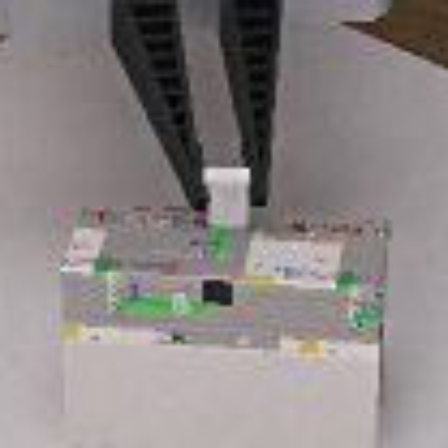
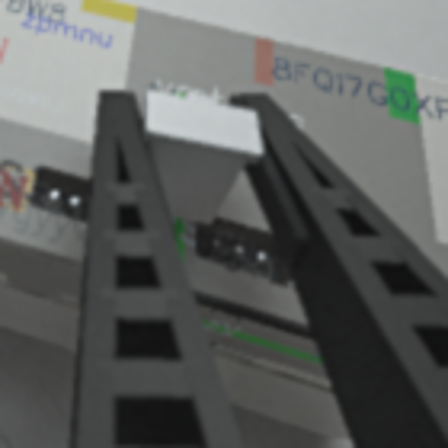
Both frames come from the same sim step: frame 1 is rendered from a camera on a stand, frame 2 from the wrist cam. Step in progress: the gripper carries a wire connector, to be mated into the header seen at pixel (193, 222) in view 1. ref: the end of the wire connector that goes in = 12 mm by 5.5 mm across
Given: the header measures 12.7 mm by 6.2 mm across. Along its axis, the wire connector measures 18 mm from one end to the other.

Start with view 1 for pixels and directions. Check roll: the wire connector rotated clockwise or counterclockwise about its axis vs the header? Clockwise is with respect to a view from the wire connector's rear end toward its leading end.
Counterclockwise
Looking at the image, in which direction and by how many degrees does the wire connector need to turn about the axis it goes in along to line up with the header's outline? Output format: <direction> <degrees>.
clockwise 5
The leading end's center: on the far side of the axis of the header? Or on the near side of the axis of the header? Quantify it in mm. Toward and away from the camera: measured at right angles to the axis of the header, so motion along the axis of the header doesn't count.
Near side, 4.0 mm
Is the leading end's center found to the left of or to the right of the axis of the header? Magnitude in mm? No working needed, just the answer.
Right, 10.8 mm
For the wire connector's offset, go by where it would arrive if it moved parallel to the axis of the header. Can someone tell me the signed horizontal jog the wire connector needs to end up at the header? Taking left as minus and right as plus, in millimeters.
-10.8 mm
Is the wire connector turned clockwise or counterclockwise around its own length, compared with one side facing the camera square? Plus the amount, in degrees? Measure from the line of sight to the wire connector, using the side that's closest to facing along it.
Can't tell exactly from this view: probably between 23° clockwise and 29° counterclockwise. I'd look again from closer, or from another side.
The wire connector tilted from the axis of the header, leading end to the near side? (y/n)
No
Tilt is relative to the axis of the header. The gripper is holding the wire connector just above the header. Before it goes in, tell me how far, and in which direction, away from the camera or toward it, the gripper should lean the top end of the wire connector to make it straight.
12 degrees, away from the camera
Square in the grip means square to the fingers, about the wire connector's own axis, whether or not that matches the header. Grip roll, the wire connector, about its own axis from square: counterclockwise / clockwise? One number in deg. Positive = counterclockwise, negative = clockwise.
-10
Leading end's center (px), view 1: (229, 220)
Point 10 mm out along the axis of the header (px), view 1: (193, 192)
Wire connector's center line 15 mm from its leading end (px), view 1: (227, 181)
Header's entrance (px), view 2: (242, 247)
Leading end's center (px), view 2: (166, 196)
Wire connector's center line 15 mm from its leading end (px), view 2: (196, 134)
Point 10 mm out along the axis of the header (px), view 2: (267, 226)
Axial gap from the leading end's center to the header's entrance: 2.7 mm
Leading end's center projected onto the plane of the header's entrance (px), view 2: (162, 202)
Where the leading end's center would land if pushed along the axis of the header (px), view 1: (229, 228)
